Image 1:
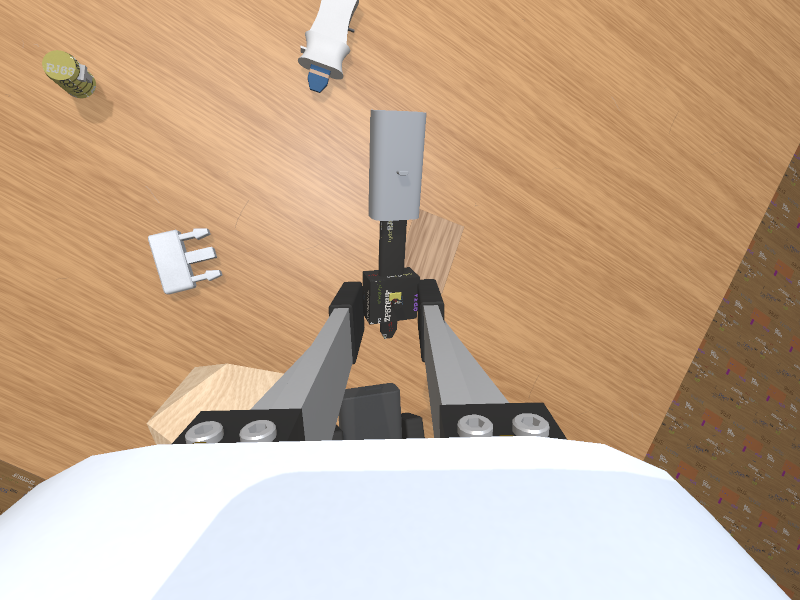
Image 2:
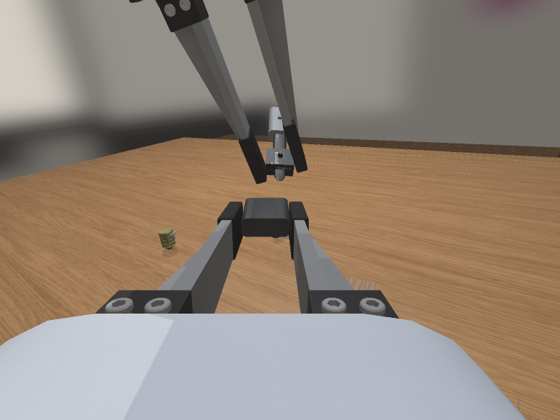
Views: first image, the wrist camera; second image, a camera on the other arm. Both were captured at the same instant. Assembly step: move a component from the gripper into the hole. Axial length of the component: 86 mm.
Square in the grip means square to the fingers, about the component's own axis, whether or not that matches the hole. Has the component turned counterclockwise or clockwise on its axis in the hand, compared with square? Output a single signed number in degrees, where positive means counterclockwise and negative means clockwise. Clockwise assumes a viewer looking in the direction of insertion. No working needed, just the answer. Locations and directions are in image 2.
+21
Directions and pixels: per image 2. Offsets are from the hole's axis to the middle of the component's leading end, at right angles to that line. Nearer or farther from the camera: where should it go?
farther
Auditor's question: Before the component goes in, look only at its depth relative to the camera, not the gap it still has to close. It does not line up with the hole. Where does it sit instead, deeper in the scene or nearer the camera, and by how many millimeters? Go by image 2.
Nearer the camera, 8 mm
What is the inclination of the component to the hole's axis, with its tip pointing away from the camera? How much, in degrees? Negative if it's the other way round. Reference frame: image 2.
+19
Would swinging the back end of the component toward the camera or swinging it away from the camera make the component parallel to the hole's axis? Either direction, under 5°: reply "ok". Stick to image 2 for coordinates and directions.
Away
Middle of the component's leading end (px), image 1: (388, 338)
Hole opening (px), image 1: (373, 388)
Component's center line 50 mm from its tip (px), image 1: (393, 219)
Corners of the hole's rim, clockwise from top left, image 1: (364, 389), (382, 386), (383, 388), (365, 390)
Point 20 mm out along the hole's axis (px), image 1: (371, 343)
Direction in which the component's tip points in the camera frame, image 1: [-0.05, 0.90, 0.43]
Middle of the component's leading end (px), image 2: (279, 180)
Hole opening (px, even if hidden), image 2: (271, 207)
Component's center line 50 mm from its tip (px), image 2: (279, 137)
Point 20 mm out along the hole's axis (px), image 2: (271, 192)
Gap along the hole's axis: 24 mm
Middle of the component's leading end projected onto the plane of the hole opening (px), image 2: (280, 196)
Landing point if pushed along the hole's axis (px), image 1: (390, 392)
